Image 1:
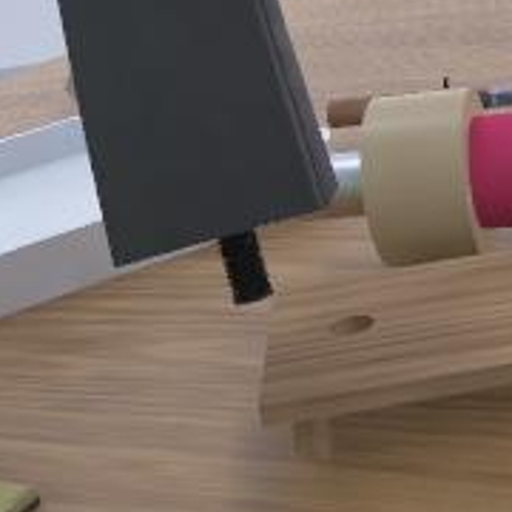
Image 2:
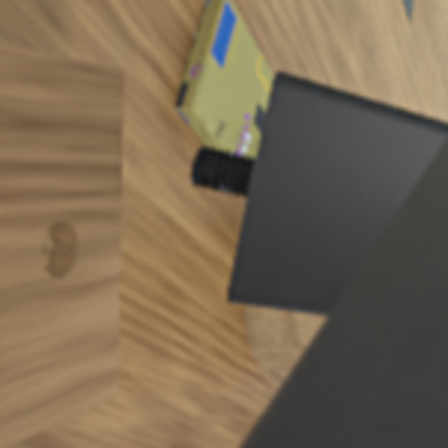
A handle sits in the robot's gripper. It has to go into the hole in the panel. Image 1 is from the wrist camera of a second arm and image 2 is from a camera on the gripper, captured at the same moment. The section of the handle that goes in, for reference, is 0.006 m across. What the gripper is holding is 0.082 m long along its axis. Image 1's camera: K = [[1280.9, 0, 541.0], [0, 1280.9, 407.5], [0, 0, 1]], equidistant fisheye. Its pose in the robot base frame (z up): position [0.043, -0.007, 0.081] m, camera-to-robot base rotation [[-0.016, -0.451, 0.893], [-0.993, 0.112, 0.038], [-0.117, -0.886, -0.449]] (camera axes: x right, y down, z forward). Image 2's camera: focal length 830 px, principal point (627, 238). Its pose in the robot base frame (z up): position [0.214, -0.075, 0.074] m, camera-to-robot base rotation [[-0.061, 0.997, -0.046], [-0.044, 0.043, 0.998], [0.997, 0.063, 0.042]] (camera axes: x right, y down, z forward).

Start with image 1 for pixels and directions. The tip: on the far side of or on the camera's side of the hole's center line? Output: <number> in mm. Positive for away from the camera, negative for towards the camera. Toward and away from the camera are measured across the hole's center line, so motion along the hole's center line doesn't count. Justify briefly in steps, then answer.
Image 1: tip at (254, 298), hole at (351, 324)
Image 2: tip at (199, 165), hole at (60, 249)
Let g be the gap along the axis, d the offset away from image 1's camera, and s the offset to the right in image 1
s ≈ -12.8 mm
In image 1 it looks 6.1 mm out along the axis: 0.93 g + 0.37 d + 0.01 s = 6.1
In image 2 it looks -12.2 mm across the axis (down is positive): 0.97 d + 0.23 s = -12.2
Solving: g = 10.5 mm, d = -9.5 mm
So: -9.5
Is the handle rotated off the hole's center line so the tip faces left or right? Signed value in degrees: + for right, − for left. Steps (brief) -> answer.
Tip at (254, 298)
30 mm back along its center line: (194, 86)
If it were straight, that would be at (210, 85)
The difference has a component of 17.4 px left
At about 7.59 px/mm, that's 17.4 / 7.59 = 2.3 mm
Its rear end leans asin(2.3 / 30) = 4° that way, so its tip points right
So: 4
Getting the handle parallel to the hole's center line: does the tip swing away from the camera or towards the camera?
away
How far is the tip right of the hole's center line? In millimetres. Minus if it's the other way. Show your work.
Tip at (254, 298), hole at (351, 324)
Gap along the axis ≈ 10.5 mm
Pushed straight in, it lands at (269, 367)
Its miss has a component of 88.9 px left
Scale that way ≈ 6.96 px/mm
Offset = 88.9 / 6.96 = 12.8 mm
So: -12.8
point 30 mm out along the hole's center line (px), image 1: (315, 128)
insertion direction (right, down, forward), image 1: [0.12, 0.89, 0.45]
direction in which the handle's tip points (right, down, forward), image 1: [0.23, 0.93, 0.30]
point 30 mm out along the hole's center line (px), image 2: (315, 264)
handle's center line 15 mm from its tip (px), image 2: (314, 191)
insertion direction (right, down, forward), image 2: [-1.00, -0.06, -0.04]
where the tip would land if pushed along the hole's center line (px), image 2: (118, 160)
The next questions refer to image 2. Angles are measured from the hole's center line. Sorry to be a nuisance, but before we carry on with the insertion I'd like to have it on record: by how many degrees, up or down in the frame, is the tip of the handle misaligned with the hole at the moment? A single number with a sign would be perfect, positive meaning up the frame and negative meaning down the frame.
+9°
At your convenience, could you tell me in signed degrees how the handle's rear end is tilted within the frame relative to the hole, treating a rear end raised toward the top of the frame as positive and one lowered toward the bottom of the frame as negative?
-9°
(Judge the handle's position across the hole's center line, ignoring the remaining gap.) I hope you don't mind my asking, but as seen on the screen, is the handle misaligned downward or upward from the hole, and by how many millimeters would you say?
Upward, 11.6 mm
